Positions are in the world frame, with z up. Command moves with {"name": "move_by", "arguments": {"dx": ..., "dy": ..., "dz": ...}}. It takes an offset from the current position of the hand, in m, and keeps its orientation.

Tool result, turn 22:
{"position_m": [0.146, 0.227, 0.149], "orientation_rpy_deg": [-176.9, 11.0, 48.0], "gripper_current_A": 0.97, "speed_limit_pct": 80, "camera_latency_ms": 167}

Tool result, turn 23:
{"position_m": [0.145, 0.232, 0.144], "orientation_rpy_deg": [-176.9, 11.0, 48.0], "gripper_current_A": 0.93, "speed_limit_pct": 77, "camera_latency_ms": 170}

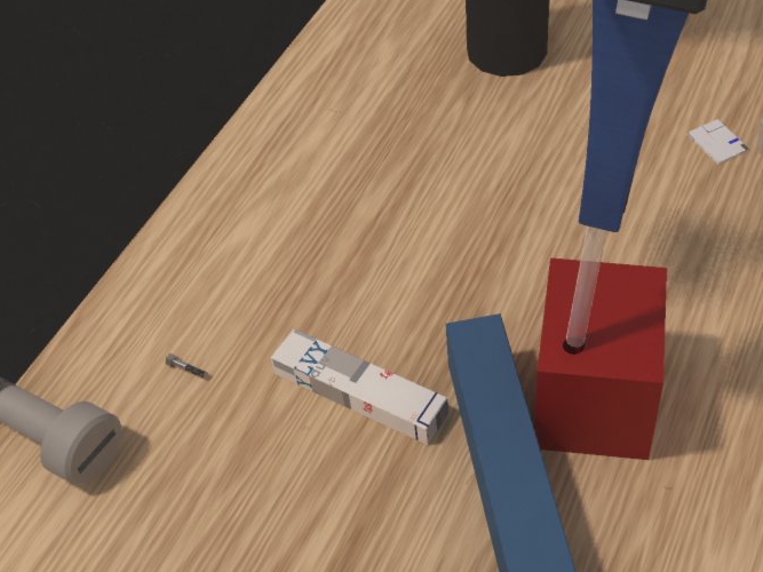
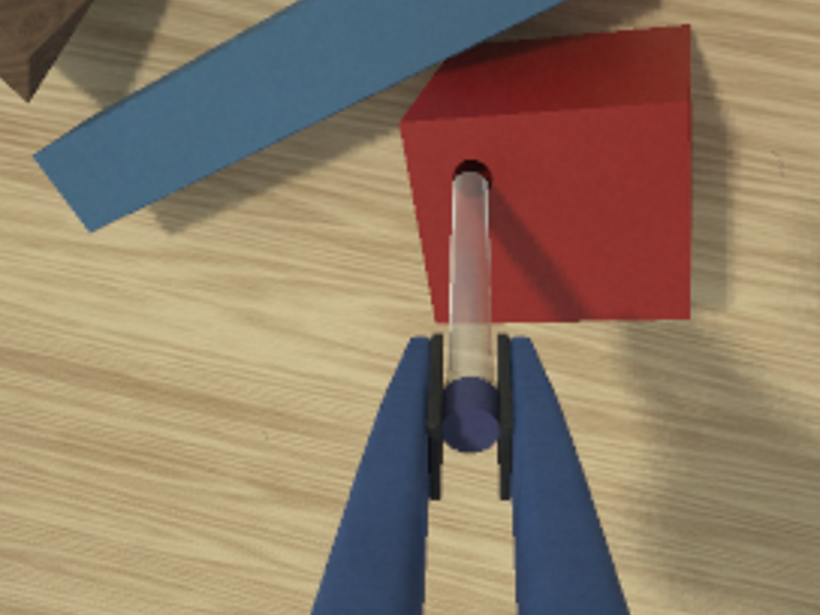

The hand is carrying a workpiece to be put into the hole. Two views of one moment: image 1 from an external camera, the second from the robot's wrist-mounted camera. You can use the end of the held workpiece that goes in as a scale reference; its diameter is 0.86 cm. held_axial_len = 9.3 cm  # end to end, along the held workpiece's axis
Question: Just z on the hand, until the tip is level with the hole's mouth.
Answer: {"name": "move_by", "arguments": {"dx": 0.000, "dy": 0.000, "dz": -0.003}}

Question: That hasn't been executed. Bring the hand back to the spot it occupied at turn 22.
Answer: {"name": "move_by", "arguments": {"dx": 0.001, "dy": -0.005, "dz": 0.005}}

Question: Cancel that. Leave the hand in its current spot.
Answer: {"name": "move_by", "arguments": {"dx": 0.000, "dy": 0.000, "dz": 0.000}}

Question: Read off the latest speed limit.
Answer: 77%
